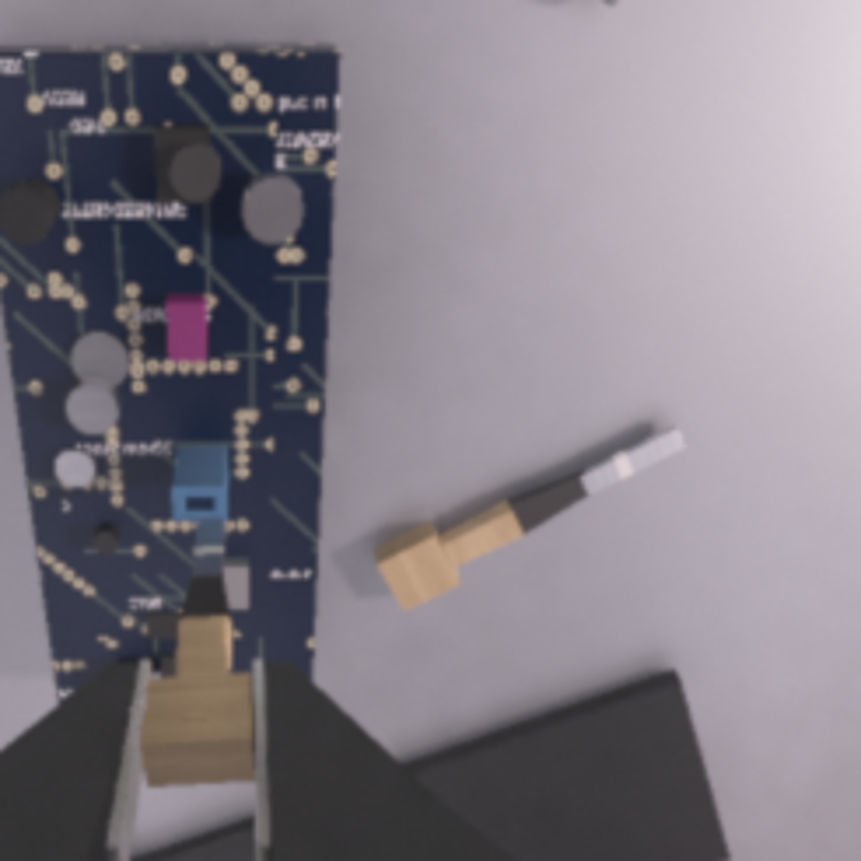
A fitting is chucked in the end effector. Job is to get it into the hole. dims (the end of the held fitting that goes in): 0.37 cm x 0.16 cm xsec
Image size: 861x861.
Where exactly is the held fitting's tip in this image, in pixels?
(211, 522)

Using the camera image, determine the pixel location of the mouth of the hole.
(199, 504)

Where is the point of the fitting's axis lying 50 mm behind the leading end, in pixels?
(198, 759)

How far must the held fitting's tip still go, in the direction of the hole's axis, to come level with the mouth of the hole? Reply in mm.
0.1 mm

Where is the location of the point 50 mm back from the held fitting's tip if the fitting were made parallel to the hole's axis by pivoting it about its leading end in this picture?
(198, 759)

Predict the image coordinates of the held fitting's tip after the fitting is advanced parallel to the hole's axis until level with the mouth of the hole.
(211, 522)

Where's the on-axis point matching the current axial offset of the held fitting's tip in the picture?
(199, 504)

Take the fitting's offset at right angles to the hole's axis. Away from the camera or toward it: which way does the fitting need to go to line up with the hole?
toward

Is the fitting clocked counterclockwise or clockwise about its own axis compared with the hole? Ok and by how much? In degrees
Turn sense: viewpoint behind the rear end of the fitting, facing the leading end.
Hard to tell from this view: somewhere between 22 deg clockwise and 12 deg counterclockwise. I'd look again from closer, or from another side.

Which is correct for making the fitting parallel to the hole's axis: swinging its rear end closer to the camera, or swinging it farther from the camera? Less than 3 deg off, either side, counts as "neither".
neither

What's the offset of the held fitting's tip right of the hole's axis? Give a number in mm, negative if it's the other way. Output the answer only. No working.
1.7

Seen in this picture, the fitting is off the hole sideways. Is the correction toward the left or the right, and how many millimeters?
Toward the left, 1.7 mm

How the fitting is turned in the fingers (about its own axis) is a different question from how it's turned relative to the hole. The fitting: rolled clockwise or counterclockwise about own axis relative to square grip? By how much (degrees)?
Unclear from this view: probably between 1 deg clockwise and 32 deg counterclockwise. A closer look or another angle would help.
